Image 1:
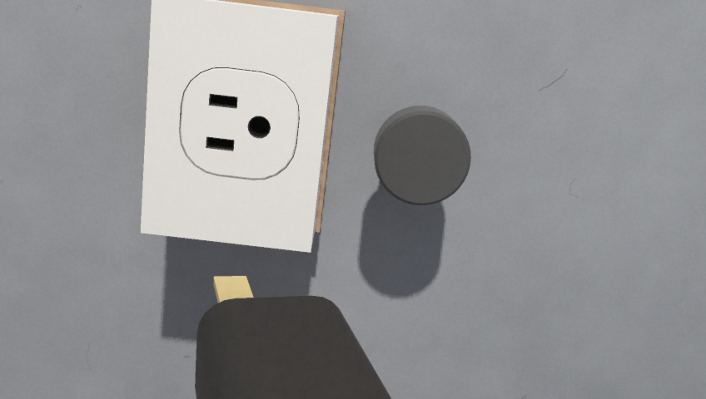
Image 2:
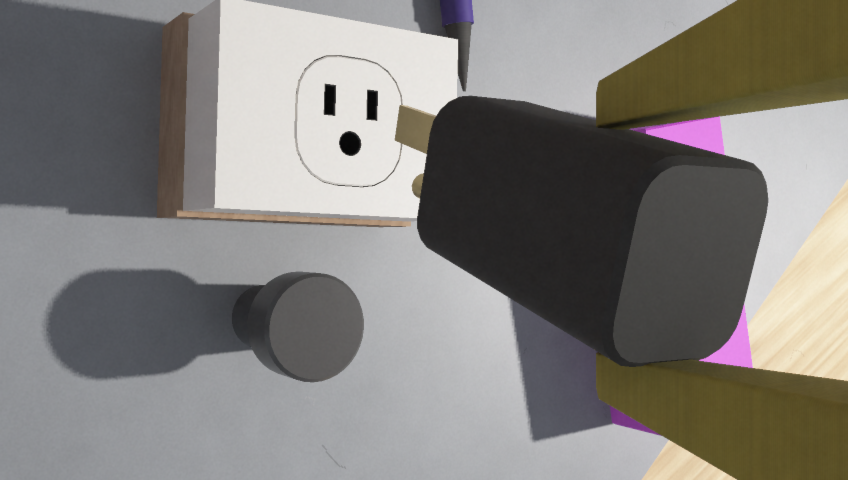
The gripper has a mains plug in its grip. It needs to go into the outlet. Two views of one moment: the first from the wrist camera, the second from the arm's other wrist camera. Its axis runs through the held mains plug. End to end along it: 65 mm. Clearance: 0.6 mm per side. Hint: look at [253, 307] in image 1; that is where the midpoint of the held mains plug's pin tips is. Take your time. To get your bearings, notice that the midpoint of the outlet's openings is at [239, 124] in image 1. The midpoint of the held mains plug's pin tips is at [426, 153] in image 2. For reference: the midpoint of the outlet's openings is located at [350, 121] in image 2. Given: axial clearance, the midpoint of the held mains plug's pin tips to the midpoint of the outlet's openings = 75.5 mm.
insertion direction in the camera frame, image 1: [0.01, -0.26, 0.97]
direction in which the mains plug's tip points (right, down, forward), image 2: [-0.48, -0.29, 0.83]
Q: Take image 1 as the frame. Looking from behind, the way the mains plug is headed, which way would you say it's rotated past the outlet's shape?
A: Counterclockwise.
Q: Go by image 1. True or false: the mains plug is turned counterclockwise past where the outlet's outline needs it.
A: True
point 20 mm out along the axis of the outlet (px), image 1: [227, 136]
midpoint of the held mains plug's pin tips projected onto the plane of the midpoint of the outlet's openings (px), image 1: [288, 207]
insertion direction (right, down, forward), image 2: [-0.53, 0.00, 0.85]
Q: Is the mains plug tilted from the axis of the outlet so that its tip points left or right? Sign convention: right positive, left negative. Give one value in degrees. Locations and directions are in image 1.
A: -16
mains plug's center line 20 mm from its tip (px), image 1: [270, 357]
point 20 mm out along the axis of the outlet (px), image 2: [388, 112]
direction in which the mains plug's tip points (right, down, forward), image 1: [-0.27, -0.31, 0.91]
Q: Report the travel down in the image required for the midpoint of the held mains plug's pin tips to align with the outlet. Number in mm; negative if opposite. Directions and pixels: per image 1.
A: -25.1
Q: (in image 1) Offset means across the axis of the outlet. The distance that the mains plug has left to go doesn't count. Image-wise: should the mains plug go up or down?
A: Up
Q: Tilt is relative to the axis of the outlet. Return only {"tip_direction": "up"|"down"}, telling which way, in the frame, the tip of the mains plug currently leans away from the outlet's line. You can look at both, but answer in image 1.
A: {"tip_direction": "up"}
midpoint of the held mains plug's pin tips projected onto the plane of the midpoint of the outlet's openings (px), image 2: [267, 177]
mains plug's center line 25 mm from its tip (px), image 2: [503, 186]
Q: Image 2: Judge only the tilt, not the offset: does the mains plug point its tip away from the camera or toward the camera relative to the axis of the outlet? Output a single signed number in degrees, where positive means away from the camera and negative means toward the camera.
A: 6
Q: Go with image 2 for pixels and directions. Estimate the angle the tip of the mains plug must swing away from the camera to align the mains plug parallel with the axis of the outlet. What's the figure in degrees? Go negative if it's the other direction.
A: -6
